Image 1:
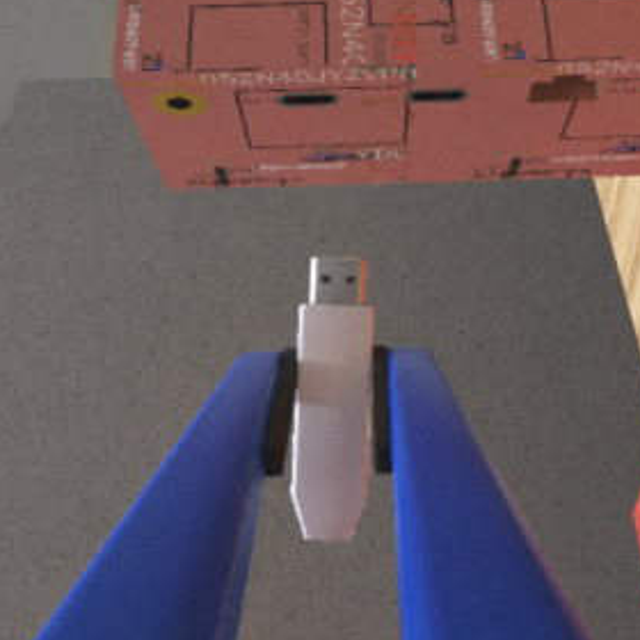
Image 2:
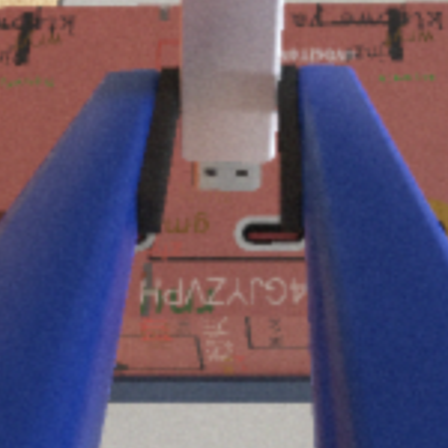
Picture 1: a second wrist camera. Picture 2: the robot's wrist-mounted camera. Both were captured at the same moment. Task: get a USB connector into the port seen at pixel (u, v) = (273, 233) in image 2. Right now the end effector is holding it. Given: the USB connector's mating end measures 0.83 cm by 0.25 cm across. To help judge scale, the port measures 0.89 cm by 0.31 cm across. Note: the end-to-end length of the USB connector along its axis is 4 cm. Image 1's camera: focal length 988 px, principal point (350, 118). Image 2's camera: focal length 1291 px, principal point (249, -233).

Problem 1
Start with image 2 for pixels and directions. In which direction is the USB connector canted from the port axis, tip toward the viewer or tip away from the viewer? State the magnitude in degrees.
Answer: 15° toward
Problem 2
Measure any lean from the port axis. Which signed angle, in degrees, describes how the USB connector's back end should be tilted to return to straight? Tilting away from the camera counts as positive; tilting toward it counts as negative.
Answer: -15°
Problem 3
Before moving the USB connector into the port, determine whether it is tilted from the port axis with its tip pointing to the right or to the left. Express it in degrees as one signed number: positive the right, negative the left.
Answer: -5
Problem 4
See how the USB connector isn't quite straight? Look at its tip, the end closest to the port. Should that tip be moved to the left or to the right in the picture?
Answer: Right
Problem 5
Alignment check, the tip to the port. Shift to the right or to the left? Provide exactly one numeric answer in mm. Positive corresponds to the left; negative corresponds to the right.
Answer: -5.5
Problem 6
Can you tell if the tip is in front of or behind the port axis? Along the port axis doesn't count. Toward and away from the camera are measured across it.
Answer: in front
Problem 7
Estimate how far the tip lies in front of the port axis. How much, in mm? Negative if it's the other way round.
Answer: 6.5
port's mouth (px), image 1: (308, 99)
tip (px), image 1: (339, 257)
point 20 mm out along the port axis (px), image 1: (308, 209)
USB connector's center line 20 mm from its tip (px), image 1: (334, 395)
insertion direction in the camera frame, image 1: [-0.02, -0.89, 0.45]
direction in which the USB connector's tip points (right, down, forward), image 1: [0.04, -0.98, 0.19]
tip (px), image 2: (225, 183)
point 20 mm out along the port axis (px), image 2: (269, 168)
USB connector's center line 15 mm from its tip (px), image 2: (228, 92)
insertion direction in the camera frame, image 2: [0.04, 0.68, 0.73]
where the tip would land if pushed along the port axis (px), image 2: (237, 283)
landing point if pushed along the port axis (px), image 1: (335, 78)
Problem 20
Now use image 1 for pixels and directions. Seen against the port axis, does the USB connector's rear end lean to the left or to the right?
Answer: left
